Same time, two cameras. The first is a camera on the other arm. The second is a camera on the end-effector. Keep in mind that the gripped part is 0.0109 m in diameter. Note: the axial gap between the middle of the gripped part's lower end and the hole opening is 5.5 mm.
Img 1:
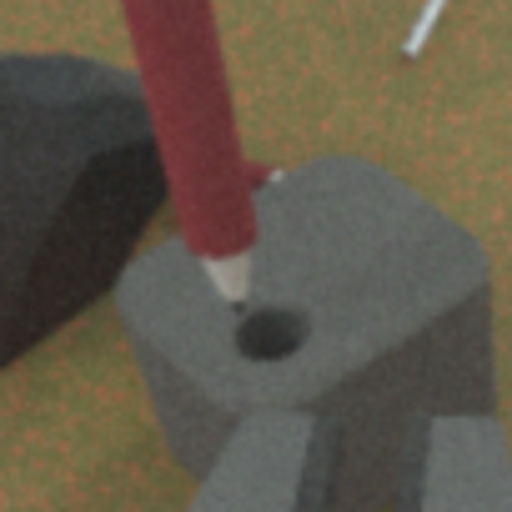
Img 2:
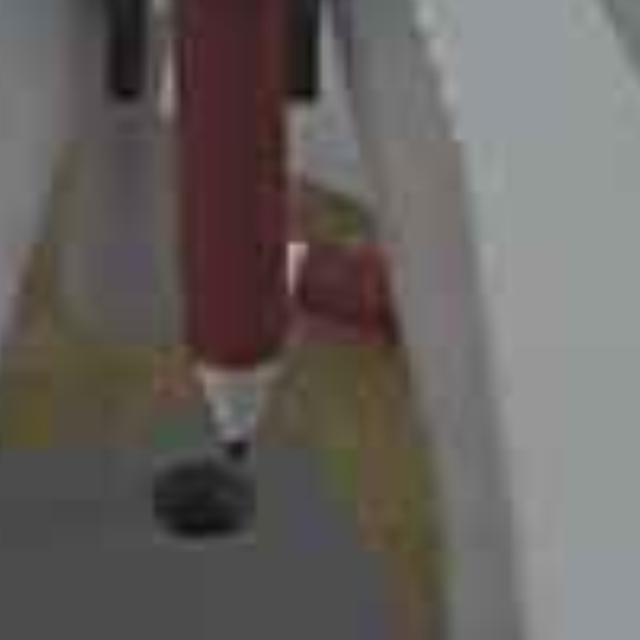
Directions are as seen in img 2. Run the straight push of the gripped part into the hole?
No. Swing the gripped part's upper end 2° closer to the camera, pivoting on its lower end. Move the gripped part 3.7 mm left. Then push it straight in.
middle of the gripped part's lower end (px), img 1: (240, 313)
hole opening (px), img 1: (269, 331)
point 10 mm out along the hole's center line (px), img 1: (258, 287)
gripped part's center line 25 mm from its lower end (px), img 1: (212, 195)
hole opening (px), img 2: (203, 494)
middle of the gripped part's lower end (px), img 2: (237, 461)
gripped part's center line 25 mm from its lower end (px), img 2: (234, 279)
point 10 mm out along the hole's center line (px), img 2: (202, 429)
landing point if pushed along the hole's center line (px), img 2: (237, 496)
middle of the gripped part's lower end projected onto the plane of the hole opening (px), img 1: (246, 337)
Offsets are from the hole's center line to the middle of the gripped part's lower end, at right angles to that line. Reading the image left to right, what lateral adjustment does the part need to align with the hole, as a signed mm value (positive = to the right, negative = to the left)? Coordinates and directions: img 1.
+3.7 mm
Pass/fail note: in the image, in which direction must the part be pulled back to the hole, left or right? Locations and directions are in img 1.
Right
